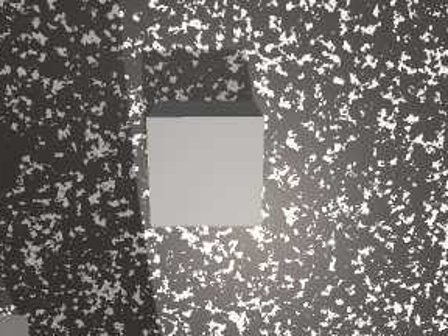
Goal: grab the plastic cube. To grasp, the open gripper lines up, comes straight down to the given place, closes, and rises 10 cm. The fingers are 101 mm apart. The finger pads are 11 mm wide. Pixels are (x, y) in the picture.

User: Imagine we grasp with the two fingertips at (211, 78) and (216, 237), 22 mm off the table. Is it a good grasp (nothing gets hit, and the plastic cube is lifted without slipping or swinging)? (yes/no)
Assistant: yes
